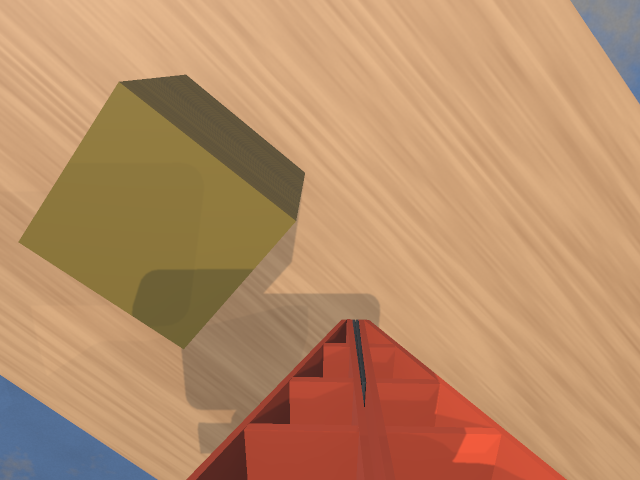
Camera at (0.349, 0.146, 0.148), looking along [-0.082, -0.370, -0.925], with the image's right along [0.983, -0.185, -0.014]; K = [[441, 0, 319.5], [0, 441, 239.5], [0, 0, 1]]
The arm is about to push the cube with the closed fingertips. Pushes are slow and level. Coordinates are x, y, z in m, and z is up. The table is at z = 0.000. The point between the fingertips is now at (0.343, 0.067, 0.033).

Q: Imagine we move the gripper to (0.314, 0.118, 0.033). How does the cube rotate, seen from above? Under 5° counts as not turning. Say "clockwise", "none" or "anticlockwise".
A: anticlockwise
